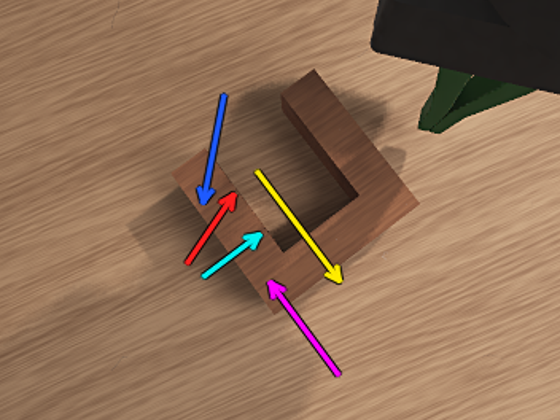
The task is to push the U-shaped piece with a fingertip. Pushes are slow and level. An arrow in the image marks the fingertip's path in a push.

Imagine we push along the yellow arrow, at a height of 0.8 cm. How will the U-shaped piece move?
It slides, and turns counterclockwise by about 15° (seen from above).
